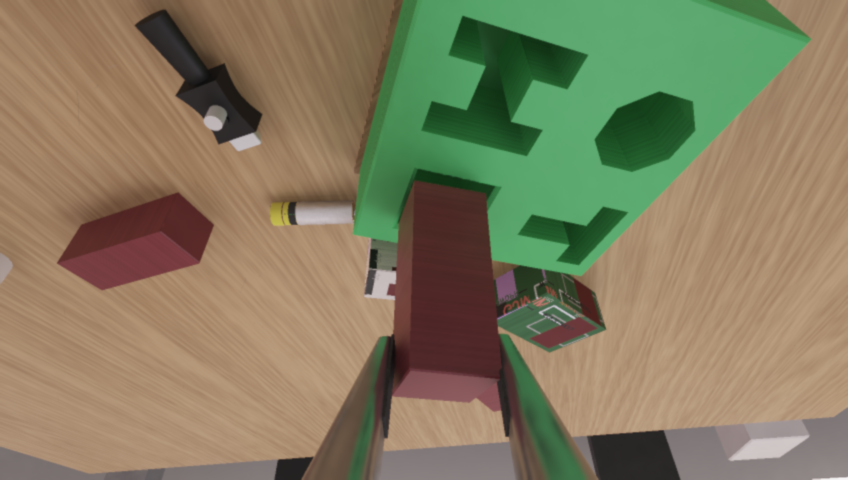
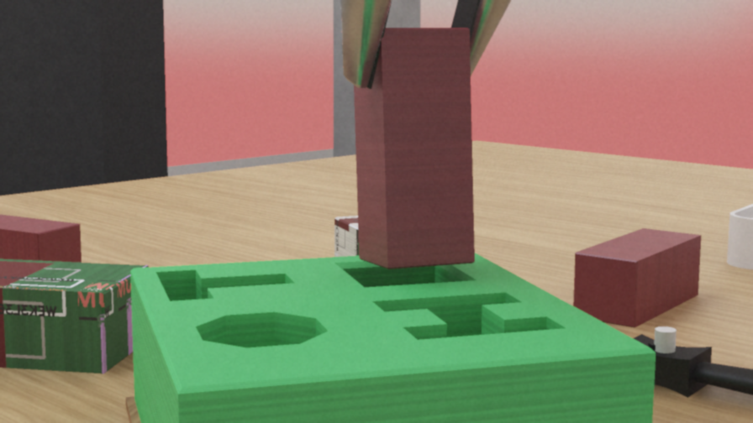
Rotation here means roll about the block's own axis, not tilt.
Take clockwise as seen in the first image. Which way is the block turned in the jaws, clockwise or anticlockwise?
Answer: clockwise
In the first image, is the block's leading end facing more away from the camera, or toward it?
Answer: away
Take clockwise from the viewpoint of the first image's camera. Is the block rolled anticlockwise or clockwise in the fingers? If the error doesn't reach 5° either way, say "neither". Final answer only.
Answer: clockwise
